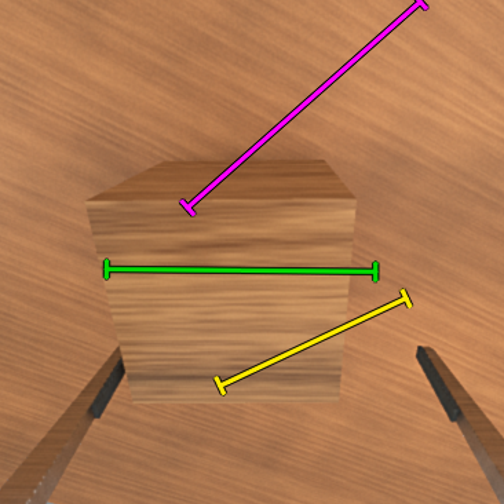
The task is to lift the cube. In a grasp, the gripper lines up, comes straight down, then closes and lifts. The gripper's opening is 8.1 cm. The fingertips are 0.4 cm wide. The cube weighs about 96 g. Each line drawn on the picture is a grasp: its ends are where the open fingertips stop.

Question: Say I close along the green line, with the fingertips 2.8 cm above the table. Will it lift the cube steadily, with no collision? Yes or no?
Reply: Yes
